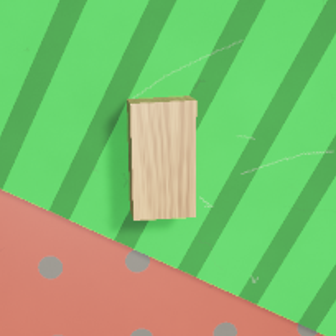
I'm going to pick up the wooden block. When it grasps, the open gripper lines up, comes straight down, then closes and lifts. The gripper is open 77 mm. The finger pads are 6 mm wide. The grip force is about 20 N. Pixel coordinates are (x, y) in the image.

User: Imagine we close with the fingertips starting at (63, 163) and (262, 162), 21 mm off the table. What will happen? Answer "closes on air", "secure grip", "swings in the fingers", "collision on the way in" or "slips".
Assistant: closes on air
